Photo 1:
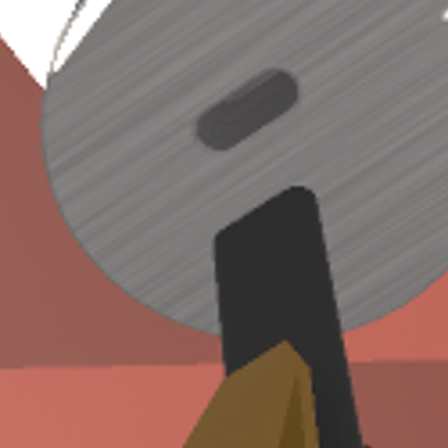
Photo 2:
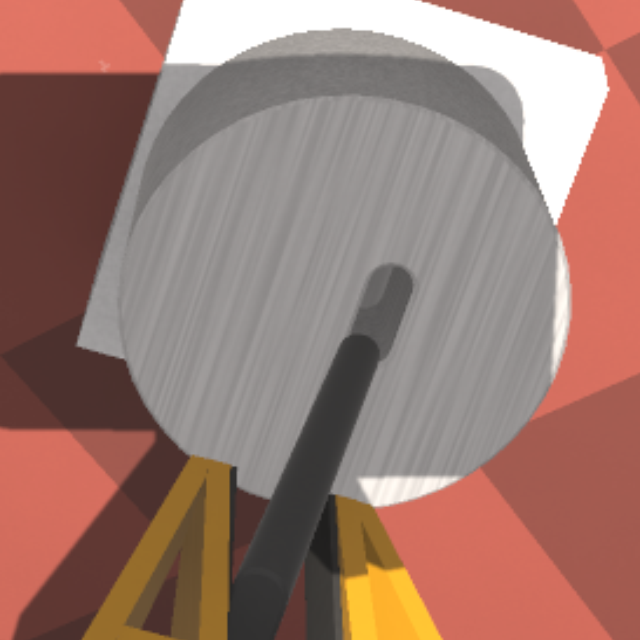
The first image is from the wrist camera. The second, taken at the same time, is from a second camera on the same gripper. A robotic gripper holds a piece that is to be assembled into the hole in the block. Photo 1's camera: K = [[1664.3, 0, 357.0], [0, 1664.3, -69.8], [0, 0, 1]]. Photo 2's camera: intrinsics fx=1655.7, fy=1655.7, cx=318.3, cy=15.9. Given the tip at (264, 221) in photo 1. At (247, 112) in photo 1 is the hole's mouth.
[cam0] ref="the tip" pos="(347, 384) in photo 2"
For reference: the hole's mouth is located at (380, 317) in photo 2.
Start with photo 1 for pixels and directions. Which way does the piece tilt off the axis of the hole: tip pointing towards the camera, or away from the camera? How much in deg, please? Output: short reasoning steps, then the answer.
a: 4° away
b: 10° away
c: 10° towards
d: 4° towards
Tip at (264, 221)
10 mm back along its center line: (273, 287)
If it were straight, that would be at (260, 270)
The difference has a component of 17.2 px away from the camera
At about 9.9 px/mm, that's 17.2 / 9.9 = 1.7 mm
Its tail end leans asin(1.7 / 10) = 10° that way, so its tip points towards the camera
Final answer: c

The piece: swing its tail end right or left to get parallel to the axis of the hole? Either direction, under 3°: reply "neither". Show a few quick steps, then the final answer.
Tip at (264, 221)
10 mm back along its center line: (273, 287)
If it were straight, that would be at (260, 270)
The difference has a component of 14.6 px right
At about 10.96 px/mm, that's 14.6 / 10.96 = 1.3 mm
Its tail end leans asin(1.3 / 10) = 7° that way, so its tip points left
Final answer: Left

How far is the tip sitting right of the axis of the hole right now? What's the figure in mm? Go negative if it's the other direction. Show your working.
Tip at (264, 221), hole at (247, 112)
Gap along the axis ≈ 18.3 mm
Pushed straight in, it lands at (270, 146)
Its miss has a component of 26.8 px right
Scale that way ≈ 9.35 px/mm
Offset = 26.8 / 9.35 = 2.9 mm
Final answer: 2.9

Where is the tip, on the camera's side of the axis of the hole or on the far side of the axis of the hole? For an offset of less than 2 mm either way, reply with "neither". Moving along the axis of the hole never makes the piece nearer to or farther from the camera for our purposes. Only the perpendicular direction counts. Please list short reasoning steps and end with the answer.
Photo 1: tip at (264, 221), hole at (247, 112)
Photo 2: tip at (347, 384), hole at (380, 317)
Let g be the gap along the axis, d the offset away from photo 1's camera, and s the offset to the right in photo 1
s ≈ 2.9 mm
In photo 1 it looks 10.2 mm out along the axis: 0.38 g + 0.92 d - 0.02 s = 10.2
In photo 2 it looks 6.1 mm out along the axis: 0.44 g - 0.82 d + 0.36 s = 6.1
Solving: g = 18.2 mm, d = 3.6 mm
Final answer: Far side
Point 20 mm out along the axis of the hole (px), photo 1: (237, 192)
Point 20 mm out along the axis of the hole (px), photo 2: (392, 407)
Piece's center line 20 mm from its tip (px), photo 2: (309, 477)
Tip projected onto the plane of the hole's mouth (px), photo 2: (341, 304)

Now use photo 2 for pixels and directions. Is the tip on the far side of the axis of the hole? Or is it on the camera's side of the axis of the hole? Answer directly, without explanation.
Camera's side

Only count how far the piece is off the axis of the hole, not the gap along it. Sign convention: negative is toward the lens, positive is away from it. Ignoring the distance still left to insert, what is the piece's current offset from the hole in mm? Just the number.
-2.0
